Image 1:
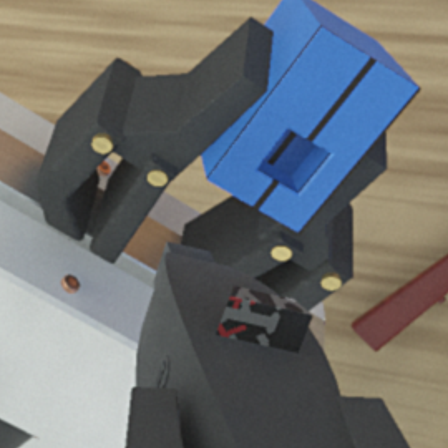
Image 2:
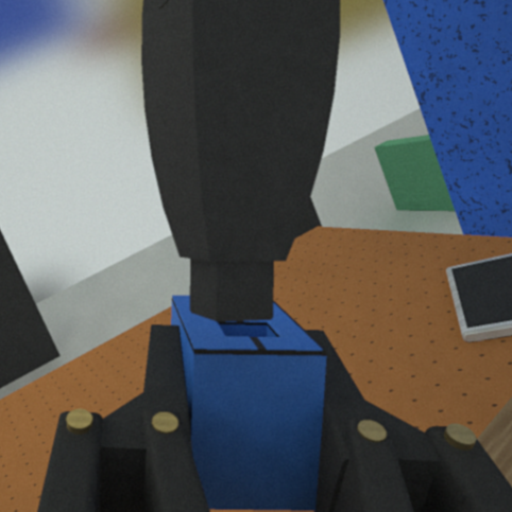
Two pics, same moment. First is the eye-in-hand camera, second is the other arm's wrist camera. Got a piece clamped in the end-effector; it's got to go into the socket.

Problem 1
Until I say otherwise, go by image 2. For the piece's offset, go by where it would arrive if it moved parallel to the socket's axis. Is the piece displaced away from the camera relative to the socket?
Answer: No
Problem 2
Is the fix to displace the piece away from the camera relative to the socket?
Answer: Yes
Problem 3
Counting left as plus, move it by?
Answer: -3 mm
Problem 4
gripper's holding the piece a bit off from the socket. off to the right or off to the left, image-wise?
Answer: to the left
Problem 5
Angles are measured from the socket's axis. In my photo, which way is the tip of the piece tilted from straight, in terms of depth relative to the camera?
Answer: Toward the camera
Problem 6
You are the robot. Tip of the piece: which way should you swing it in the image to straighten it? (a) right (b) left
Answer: b
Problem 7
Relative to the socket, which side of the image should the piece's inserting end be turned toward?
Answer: Left
